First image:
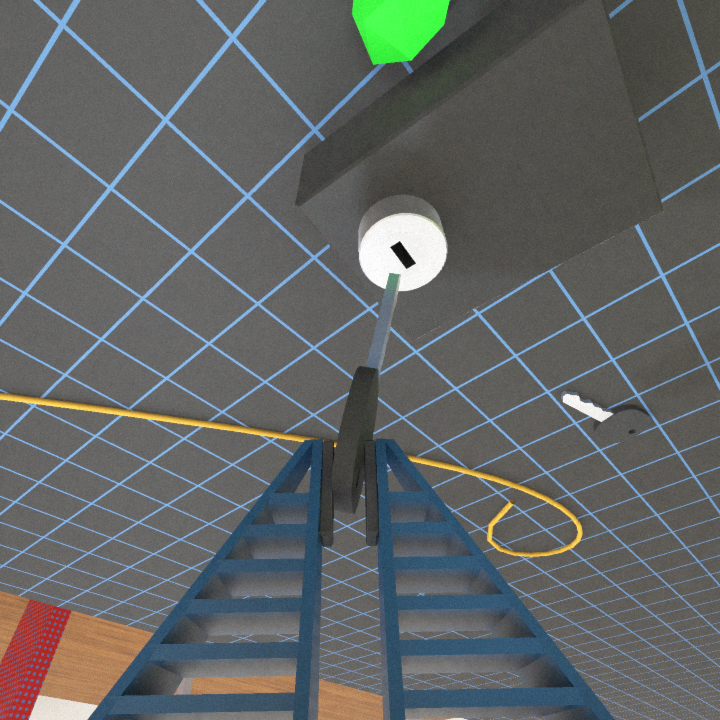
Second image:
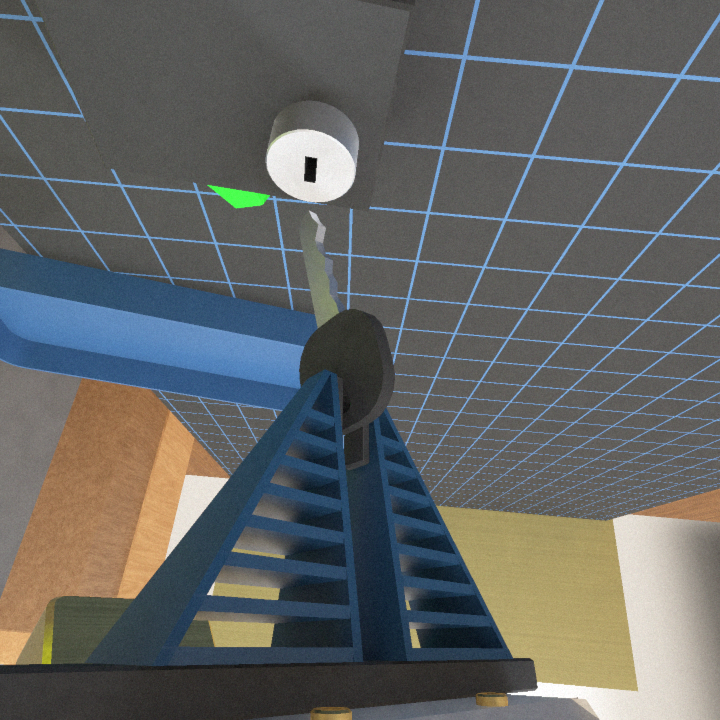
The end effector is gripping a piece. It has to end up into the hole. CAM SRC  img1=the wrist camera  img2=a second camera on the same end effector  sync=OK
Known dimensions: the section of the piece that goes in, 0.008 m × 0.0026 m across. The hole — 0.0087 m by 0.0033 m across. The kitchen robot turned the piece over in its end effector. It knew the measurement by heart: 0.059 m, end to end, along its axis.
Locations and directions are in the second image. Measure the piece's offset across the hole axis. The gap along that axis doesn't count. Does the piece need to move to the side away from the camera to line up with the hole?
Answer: No
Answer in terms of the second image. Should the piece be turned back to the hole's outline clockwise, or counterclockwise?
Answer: counterclockwise
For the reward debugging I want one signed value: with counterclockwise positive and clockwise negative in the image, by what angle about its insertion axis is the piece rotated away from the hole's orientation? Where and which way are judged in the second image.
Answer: -35°
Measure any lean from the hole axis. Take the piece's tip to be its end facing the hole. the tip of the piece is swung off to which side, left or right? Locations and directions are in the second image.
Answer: left
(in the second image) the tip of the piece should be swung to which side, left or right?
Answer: right
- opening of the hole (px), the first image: (403, 255)
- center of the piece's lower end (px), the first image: (395, 277)
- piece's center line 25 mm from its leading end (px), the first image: (377, 354)
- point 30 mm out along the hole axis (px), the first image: (414, 324)
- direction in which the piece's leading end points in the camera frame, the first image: [0.20, -0.79, 0.58]
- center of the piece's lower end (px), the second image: (309, 215)
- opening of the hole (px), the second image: (310, 169)
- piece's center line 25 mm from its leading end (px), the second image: (326, 293)
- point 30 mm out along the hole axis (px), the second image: (294, 258)
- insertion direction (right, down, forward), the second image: [0.08, -0.89, 0.44]
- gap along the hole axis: 13.0 mm
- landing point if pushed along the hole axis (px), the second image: (315, 179)
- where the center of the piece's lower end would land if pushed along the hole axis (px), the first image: (392, 250)
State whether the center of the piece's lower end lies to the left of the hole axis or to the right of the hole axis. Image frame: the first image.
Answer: left
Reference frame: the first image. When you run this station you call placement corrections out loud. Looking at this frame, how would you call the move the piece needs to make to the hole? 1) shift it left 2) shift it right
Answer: 2
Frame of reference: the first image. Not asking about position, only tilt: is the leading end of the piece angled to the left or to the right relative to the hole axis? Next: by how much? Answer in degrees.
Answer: 14° right
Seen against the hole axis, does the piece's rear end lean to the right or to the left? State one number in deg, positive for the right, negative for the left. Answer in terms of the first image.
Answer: -14
